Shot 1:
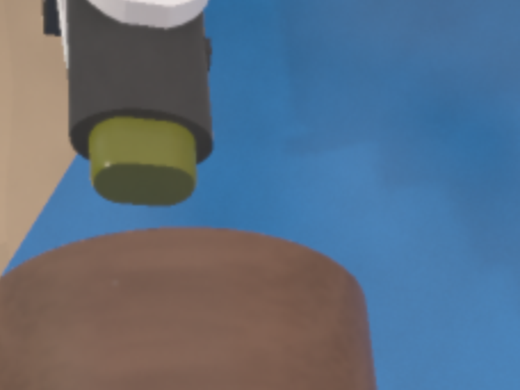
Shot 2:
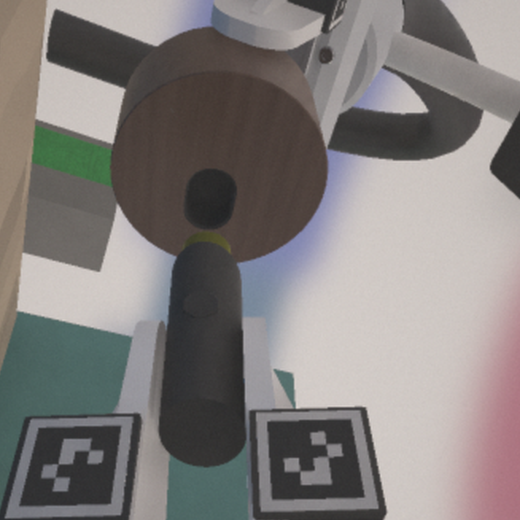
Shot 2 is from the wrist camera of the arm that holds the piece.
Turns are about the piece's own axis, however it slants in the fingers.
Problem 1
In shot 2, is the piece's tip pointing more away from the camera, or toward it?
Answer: Away
